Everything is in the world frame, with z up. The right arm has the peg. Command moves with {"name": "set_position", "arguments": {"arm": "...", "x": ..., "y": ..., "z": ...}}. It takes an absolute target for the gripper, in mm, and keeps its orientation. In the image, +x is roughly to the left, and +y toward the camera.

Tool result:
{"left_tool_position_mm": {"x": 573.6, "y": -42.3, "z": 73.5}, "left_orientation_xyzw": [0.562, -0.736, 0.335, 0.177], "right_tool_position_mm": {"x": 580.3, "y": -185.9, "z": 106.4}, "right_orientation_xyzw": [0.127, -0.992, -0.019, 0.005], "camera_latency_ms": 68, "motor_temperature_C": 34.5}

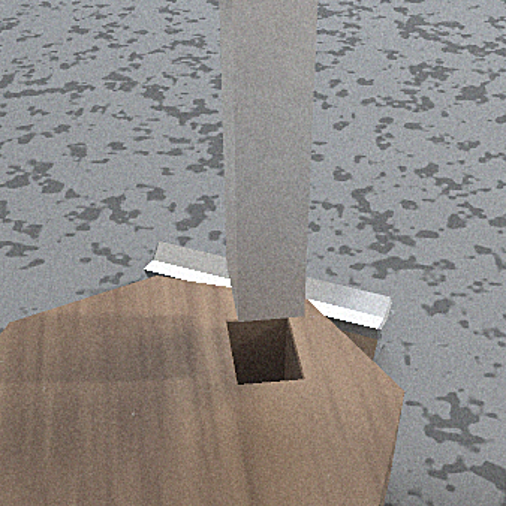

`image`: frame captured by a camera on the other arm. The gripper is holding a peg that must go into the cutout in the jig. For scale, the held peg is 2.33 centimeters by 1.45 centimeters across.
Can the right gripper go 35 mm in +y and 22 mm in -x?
{"name": "set_position", "arguments": {"arm": "right", "x": 558.3, "y": -150.9, "z": 106.4}}
